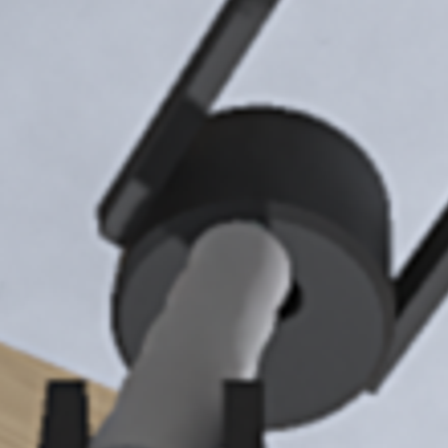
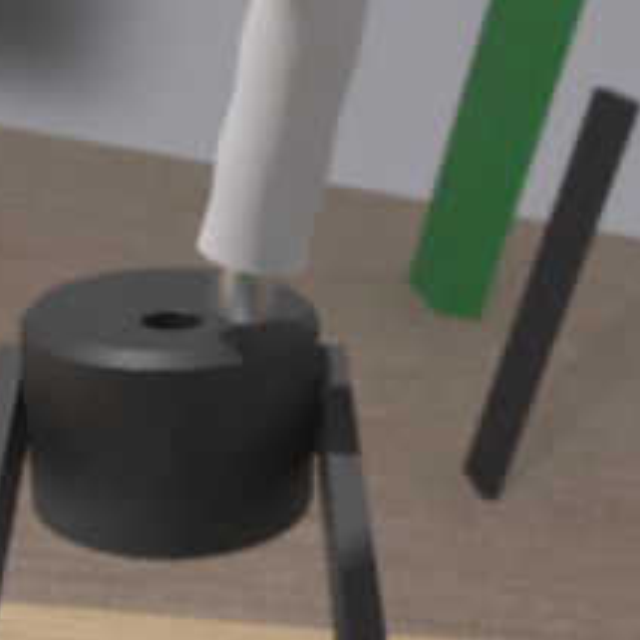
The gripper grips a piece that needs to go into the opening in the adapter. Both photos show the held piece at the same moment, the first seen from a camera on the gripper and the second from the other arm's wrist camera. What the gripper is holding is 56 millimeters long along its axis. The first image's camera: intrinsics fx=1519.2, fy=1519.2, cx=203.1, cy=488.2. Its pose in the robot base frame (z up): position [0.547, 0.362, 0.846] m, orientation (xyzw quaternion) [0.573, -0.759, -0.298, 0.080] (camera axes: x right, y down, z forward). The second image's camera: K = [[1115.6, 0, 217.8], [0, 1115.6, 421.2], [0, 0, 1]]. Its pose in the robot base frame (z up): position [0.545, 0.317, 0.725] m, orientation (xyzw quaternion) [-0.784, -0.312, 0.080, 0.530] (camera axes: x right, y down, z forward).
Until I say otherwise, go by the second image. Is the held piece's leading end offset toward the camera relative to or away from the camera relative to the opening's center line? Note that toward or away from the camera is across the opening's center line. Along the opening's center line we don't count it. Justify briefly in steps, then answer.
The second image: tip at (238, 311), opening at (172, 320)
The first image: tip at (249, 248), opening at (273, 298)
Let g be the gap along the axis, d the offset away from the second image's camera, and s the offset to the right in the second image
s ≈ 7.4 mm
In the second image it looks 0.9 mm out along the axis: 0.95 g + 0.31 d - 0.01 s = 0.9
In the first image it looks -3.2 mm across the axis (right is positive): -0.52 d - 0.86 s = -3.2
Solving: g = 3.0 mm, d = -6.1 mm
Final answer: toward

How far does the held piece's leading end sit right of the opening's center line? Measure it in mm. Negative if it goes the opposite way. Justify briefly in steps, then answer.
Tip at (238, 311), opening at (172, 320)
Gap along the axis ≈ 3.0 mm
Pushed straight in, it lands at (238, 336)
Its miss has a component of 65.5 px right
Scale that way ≈ 8.8 px/mm
Offset = 65.5 / 8.8 = 7.4 mm
Final answer: 7.4

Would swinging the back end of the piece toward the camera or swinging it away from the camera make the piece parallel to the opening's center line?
away

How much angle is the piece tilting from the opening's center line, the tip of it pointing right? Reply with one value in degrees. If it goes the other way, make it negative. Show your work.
Tip at (238, 311)
30 mm back along its center line: (304, 31)
If it were straight, that would be at (240, 22)
The difference has a component of 62.5 px right
At about 10.13 px/mm, that's 62.5 / 10.13 = 6.2 mm
Its back end leans asin(6.2 / 30) = 12° that way, so its tip points left
Final answer: -12

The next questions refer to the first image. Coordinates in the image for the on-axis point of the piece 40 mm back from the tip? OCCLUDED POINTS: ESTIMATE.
(175, 411)

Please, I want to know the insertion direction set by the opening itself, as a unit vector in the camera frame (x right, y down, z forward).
[0.07, -0.67, 0.74]

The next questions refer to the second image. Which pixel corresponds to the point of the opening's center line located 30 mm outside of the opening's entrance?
(167, 48)

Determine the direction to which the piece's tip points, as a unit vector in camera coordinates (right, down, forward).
[-0.21, 0.87, 0.45]

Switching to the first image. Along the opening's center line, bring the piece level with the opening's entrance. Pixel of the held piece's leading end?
(250, 234)

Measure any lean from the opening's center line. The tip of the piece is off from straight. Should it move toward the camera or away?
toward

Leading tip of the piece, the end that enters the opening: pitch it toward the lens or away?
Toward the lens
